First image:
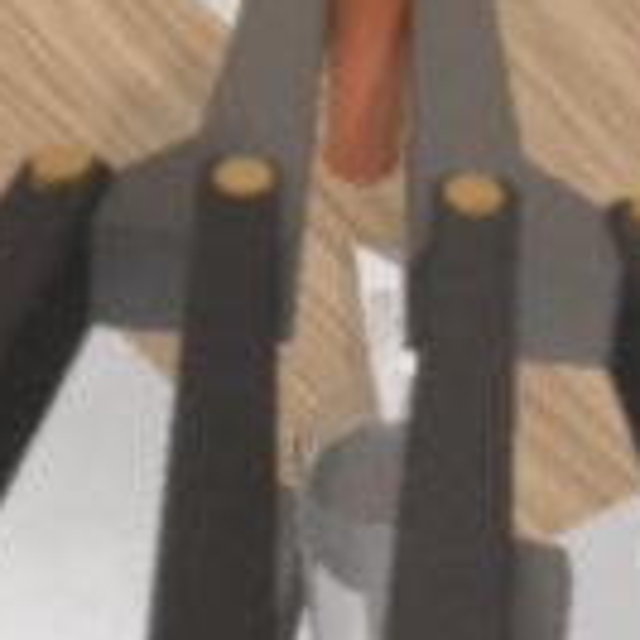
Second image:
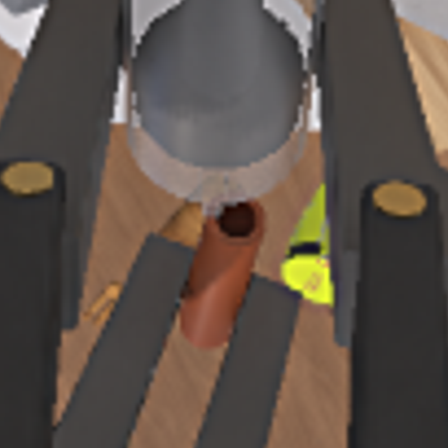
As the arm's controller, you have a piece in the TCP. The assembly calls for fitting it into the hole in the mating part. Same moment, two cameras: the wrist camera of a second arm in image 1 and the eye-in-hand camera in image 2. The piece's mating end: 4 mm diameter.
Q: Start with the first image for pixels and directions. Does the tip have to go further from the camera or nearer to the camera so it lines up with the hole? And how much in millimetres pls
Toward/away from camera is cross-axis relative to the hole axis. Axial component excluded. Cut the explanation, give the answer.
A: 7.5 mm further
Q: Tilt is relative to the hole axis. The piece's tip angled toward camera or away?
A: away
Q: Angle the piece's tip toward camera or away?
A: toward
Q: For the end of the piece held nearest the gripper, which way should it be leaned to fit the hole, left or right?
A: left
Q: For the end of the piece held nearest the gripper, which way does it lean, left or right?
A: right
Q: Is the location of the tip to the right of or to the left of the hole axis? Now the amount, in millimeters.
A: 3.1 mm right
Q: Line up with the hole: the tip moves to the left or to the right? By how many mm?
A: 3.1 mm left
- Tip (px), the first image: (382, 298)
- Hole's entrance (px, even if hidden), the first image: (362, 159)
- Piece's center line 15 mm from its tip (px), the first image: (389, 407)
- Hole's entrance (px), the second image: (236, 218)
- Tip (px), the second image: (212, 206)
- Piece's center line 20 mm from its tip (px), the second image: (216, 123)
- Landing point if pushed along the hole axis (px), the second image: (199, 255)
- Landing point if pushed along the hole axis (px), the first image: (387, 204)
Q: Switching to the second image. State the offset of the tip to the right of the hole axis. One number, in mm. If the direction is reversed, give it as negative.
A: -3.6
